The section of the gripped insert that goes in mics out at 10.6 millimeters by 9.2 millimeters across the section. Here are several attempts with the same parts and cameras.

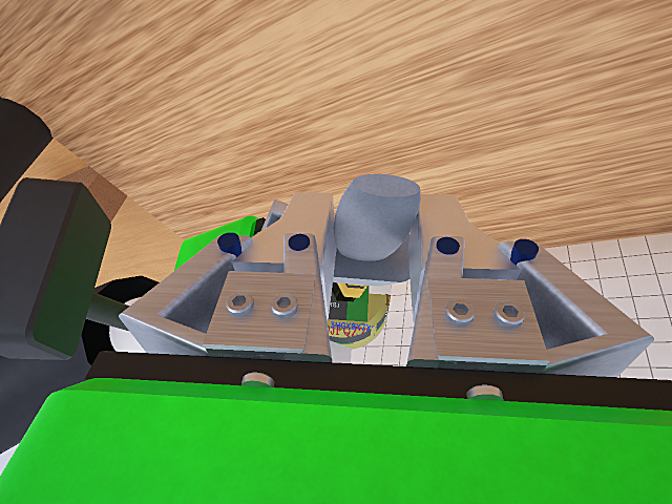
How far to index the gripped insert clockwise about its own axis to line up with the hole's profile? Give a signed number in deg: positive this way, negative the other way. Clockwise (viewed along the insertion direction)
1
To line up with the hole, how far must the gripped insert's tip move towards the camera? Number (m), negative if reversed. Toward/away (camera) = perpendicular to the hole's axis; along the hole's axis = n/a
-0.003
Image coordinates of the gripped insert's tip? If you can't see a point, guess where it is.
(352, 285)

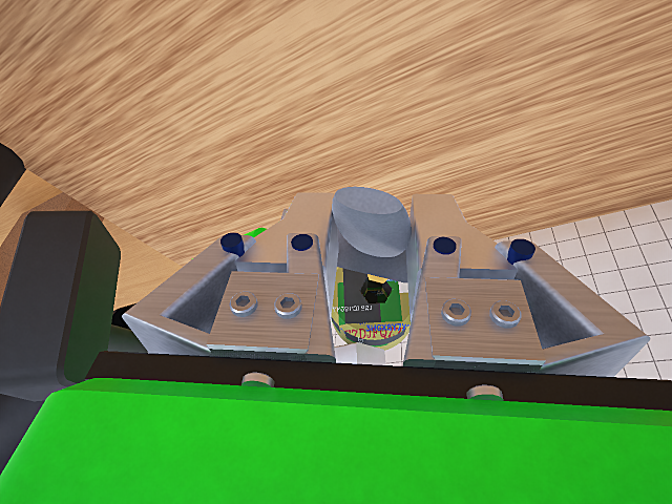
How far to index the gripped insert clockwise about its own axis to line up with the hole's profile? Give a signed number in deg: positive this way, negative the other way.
-18
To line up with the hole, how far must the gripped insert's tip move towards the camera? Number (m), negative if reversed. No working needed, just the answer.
0.004
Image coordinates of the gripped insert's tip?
(379, 269)

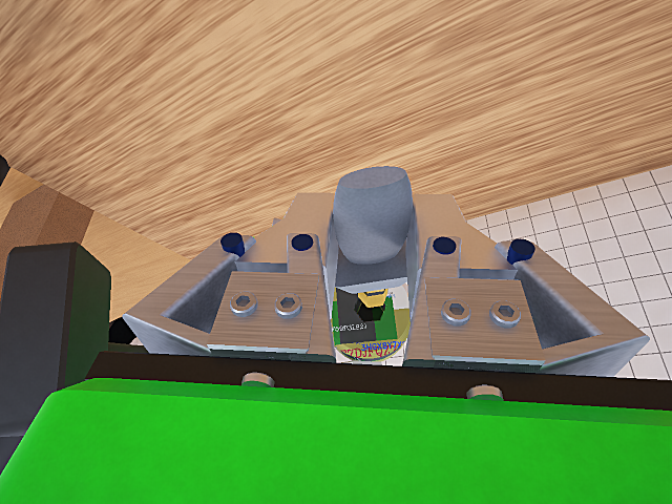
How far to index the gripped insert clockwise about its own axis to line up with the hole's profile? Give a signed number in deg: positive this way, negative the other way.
4
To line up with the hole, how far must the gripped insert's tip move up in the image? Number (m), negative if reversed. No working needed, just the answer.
-0.001
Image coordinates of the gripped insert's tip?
(373, 295)

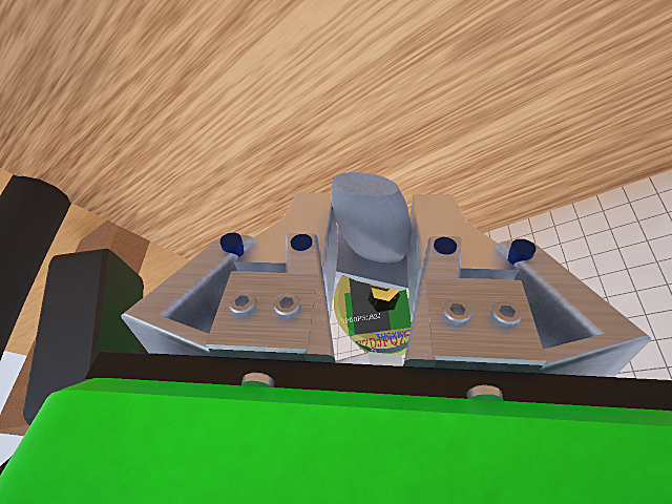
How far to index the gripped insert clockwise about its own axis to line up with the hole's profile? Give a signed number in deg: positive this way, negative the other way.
-22
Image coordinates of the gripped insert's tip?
(384, 287)

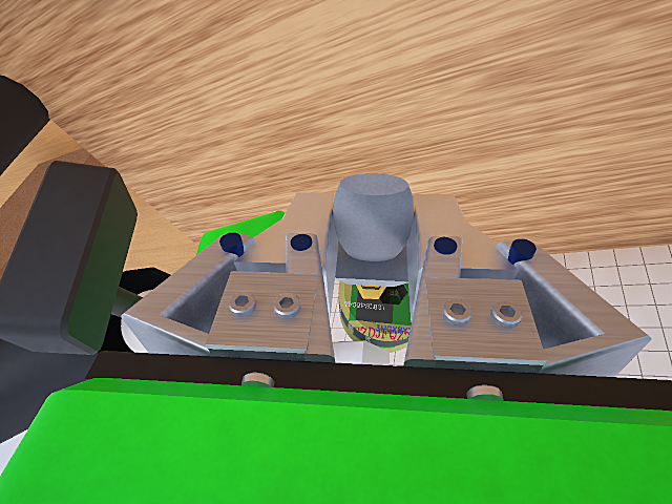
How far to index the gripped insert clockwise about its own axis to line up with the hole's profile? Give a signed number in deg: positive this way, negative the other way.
1
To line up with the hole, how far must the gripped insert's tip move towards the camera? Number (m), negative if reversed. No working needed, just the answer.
-0.004
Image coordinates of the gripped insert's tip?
(371, 287)

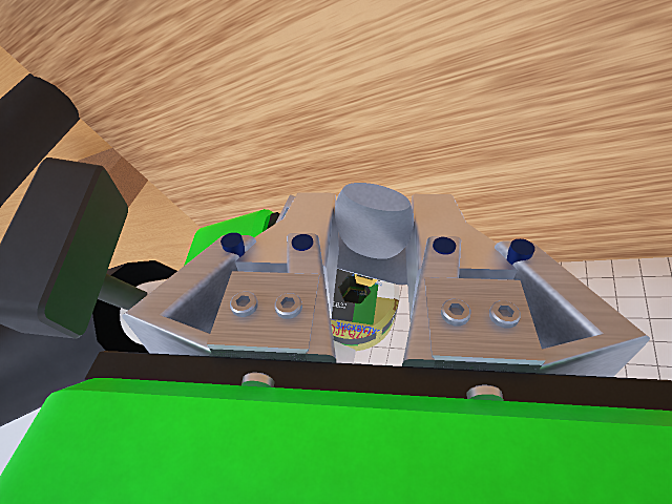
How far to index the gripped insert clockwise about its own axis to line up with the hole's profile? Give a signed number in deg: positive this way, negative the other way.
-7
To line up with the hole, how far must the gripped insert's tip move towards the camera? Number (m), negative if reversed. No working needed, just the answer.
0.002
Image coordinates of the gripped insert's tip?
(367, 273)
